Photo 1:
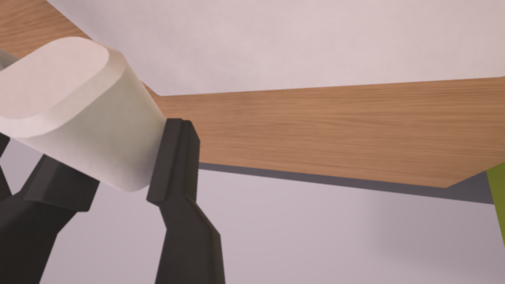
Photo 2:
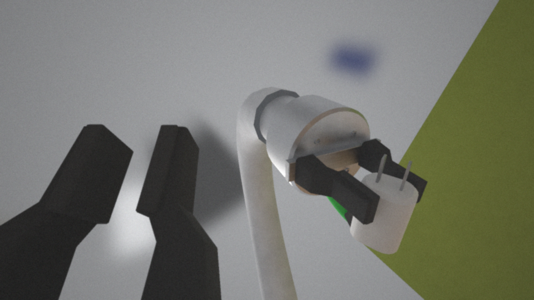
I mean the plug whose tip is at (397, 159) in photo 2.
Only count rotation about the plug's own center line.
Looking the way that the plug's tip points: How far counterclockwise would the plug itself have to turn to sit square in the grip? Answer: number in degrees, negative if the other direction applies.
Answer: 29.2
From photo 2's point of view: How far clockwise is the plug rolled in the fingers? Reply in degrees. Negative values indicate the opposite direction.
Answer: -29.2
